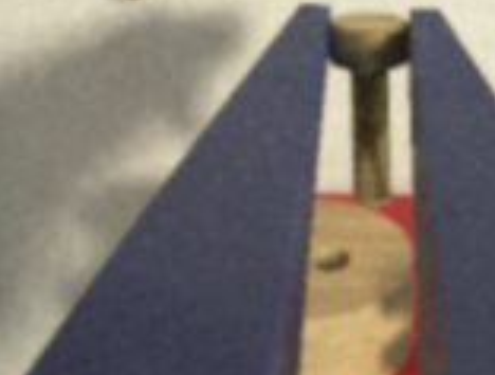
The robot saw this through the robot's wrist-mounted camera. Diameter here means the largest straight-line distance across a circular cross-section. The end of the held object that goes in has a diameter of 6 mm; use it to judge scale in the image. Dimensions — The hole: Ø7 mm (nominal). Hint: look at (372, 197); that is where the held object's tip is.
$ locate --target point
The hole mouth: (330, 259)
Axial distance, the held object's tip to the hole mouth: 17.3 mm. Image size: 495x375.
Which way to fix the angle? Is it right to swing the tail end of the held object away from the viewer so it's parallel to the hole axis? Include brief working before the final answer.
Tip at (372, 197)
20 mm back along its center line: (369, 70)
If it were straight, that would be at (372, 75)
The difference has a component of 5.5 px away from the viewer
At about 2.83 px/mm, that's 5.5 / 2.83 = 1.9 mm
Its tail end leans asin(1.9 / 20) = 5° that way, so its tip points toward the viewer
=> no
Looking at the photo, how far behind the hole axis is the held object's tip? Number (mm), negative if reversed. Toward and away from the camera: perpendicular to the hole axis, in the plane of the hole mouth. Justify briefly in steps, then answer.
Tip at (372, 197), hole at (330, 259)
Gap along the axis ≈ 17.3 mm
Pushed straight in, it lands at (373, 288)
Its miss has a component of 30.1 px toward the viewer
Scale that way ≈ 3.59 px/mm
Offset = 30.1 / 3.59 = 8.4 mm
=> -8.4
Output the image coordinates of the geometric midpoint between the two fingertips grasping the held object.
(369, 27)
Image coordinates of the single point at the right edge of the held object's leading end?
(391, 196)
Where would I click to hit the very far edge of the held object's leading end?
(371, 189)
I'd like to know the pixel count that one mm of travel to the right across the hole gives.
6.0
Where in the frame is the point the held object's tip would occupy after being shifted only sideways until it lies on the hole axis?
(327, 170)
